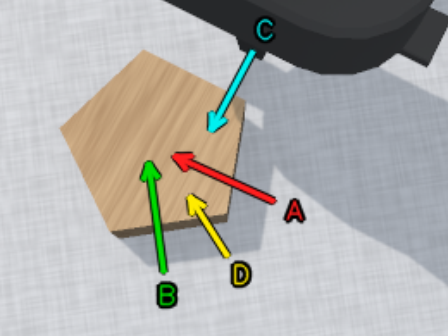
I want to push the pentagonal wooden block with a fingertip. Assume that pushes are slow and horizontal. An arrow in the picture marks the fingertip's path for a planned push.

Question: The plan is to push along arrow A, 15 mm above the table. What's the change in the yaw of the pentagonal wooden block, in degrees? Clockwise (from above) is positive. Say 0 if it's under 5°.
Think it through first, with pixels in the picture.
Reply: The push goes from (272, 200) to (175, 156).
In the picture, it goes mostly left.
The center of mass is at (160, 150).
The push's line passes through the center of mass.
Pushing left, through the center of mass, slides it with almost no turn.
Answer: 0
